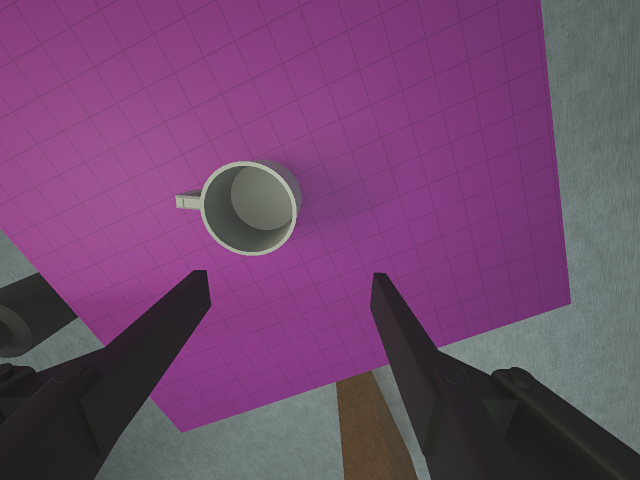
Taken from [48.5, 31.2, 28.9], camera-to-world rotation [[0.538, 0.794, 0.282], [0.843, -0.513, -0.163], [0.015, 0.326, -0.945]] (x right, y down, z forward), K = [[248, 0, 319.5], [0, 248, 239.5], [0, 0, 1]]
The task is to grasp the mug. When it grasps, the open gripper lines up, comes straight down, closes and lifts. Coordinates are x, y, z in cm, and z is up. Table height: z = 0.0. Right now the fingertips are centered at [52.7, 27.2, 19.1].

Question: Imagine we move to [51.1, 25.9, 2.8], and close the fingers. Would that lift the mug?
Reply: Yes

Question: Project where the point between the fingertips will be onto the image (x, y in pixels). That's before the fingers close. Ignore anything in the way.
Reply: [287, 205]
